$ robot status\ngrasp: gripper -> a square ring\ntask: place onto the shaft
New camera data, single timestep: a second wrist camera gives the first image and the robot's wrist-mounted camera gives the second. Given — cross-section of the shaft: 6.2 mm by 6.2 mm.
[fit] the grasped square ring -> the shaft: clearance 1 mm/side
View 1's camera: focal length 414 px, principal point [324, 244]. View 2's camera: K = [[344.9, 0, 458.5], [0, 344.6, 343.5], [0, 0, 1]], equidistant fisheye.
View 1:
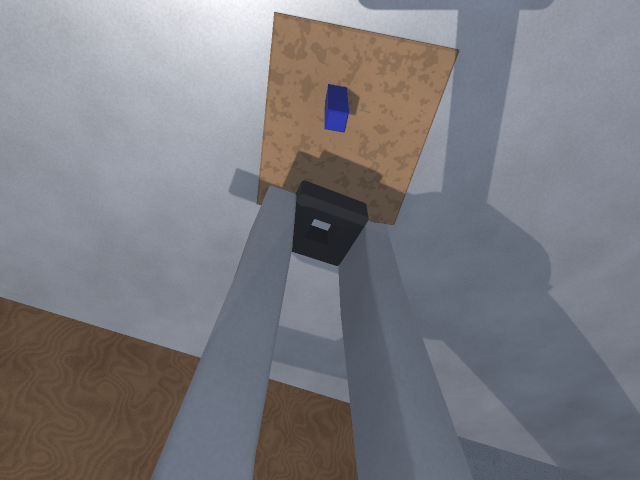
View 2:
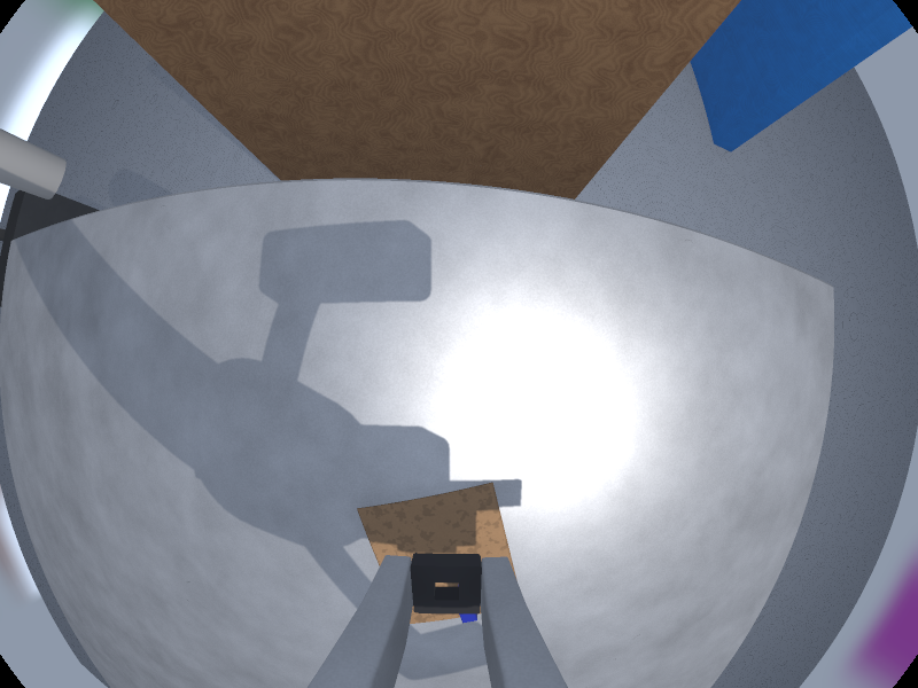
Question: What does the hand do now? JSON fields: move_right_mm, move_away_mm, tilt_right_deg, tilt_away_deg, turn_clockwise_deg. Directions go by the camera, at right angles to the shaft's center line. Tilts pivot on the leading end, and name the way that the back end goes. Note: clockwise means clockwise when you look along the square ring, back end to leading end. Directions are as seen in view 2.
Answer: {"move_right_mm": 7.6, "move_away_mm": 29.0, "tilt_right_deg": 1, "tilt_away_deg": 0, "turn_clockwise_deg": -14}
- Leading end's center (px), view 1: [321, 217]
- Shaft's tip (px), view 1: [336, 121]
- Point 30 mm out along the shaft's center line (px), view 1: [338, 175]
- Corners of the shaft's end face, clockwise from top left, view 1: [329, 111], [347, 114], [343, 131], [325, 128]
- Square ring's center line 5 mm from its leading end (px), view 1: [321, 227]
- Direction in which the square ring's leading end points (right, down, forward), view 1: [0.00, -0.66, 0.75]
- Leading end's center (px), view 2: [447, 578]
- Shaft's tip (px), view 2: [468, 617]
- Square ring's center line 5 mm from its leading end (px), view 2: [446, 586]
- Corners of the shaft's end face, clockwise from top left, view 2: [460, 614], [473, 612], [476, 620], [463, 622]
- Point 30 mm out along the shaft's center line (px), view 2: [471, 672]
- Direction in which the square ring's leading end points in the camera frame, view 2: [0.00, 0.00, 1.00]
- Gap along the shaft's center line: 7.7 mm
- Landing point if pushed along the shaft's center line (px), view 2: [447, 565]
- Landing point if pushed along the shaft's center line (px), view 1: [321, 204]
